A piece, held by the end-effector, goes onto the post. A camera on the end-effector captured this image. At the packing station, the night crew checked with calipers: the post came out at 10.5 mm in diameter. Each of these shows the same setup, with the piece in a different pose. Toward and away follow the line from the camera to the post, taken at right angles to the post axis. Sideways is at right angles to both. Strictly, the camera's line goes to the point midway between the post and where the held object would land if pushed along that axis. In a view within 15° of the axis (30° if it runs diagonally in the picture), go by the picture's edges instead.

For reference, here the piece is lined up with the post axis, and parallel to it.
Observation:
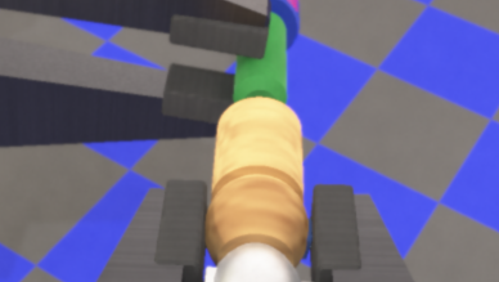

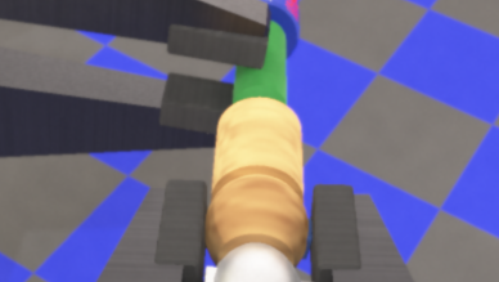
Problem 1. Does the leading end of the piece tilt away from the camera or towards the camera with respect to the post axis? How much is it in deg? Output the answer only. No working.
0.1° away
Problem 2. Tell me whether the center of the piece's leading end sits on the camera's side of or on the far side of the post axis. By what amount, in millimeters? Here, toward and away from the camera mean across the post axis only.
0.0 mm
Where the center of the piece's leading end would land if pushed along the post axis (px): (259, 114)

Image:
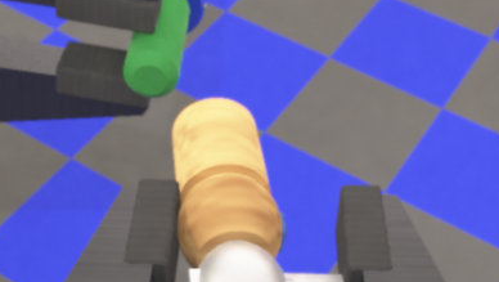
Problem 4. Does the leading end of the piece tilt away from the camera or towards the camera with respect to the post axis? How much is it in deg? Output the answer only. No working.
2.5° away
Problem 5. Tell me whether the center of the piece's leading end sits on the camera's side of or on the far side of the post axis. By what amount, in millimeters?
3.6 mm to the far side
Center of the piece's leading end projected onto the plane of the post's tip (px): (216, 108)

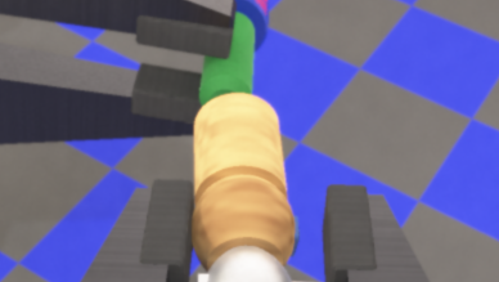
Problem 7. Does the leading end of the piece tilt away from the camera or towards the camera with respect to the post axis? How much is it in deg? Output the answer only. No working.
2.5° towards
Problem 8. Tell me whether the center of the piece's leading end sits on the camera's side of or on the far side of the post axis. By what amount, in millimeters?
2.9 mm to the camera's side
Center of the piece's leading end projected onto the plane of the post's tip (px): (238, 91)

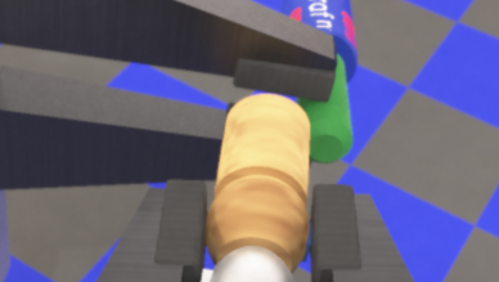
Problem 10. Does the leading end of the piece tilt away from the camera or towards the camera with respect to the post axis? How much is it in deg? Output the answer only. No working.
2.3° towards
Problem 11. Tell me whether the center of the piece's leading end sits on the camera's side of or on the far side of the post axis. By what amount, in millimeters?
5.9 mm to the camera's side
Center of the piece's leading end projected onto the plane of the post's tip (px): (267, 125)

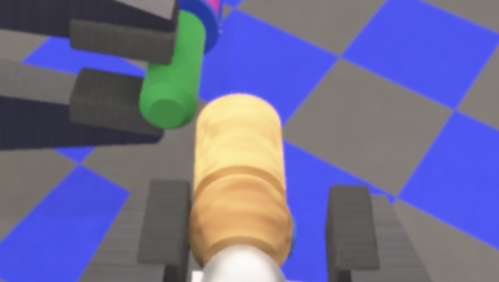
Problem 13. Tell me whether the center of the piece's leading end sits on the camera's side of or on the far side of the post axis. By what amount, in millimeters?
0.9 mm to the far side
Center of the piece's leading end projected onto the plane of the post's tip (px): (238, 126)

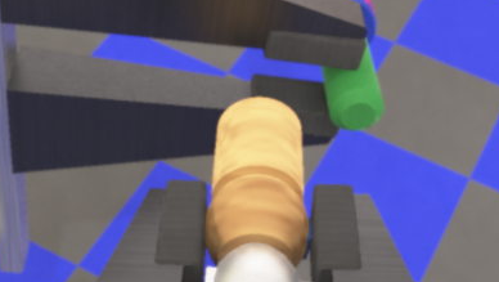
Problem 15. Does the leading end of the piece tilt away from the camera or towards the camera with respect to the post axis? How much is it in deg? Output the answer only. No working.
4.2° away
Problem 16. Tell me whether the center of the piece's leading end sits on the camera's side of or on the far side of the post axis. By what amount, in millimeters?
4.7 mm to the camera's side
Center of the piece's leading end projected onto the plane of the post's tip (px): (257, 114)

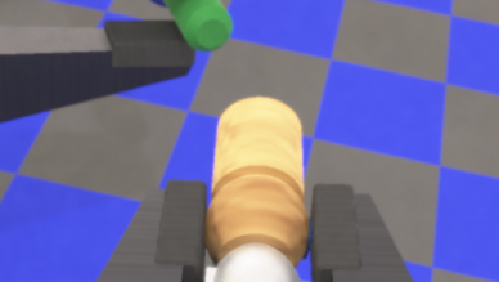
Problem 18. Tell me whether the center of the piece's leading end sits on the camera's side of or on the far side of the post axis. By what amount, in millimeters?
3.9 mm to the far side
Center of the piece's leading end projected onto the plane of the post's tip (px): (211, 53)
